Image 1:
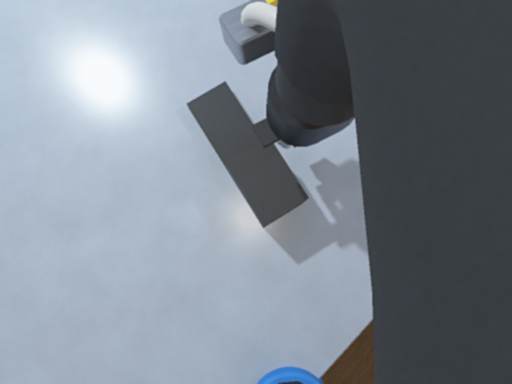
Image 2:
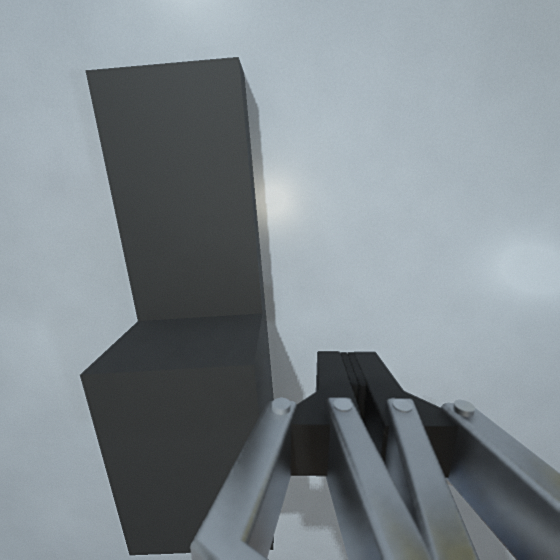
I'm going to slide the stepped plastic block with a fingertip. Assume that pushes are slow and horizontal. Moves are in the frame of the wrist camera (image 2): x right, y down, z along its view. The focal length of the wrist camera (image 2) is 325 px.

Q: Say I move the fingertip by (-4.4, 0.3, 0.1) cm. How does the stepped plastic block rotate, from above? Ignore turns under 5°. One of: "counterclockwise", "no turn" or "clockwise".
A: no turn

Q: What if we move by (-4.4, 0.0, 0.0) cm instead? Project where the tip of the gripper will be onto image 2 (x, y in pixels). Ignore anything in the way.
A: (220, 371)

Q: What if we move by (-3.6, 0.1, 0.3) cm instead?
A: (244, 370)

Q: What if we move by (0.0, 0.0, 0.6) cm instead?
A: (342, 366)

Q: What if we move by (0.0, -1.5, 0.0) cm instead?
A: (345, 328)

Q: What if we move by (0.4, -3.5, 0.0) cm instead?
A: (356, 270)

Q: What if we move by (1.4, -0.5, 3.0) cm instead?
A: (364, 340)

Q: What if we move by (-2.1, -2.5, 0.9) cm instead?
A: (286, 299)
